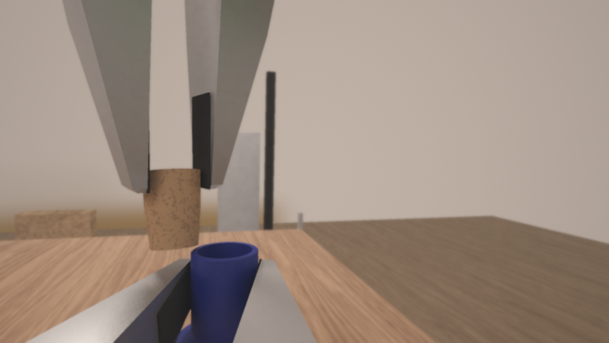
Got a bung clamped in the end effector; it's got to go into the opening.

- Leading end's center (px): [174, 246]
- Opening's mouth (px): [225, 250]
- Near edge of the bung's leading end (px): [173, 249]
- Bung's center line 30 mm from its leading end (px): [171, 172]
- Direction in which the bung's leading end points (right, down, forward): [0.07, 1.00, -0.07]
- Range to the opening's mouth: 15.1 cm
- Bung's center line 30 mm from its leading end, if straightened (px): [174, 171]
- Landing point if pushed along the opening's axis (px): [174, 250]

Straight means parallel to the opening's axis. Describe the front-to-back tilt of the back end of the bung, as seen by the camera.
Leaning away from the camera

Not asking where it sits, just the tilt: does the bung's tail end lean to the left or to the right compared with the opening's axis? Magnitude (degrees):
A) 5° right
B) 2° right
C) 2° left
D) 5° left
C

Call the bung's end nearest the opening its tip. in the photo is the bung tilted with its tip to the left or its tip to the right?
right
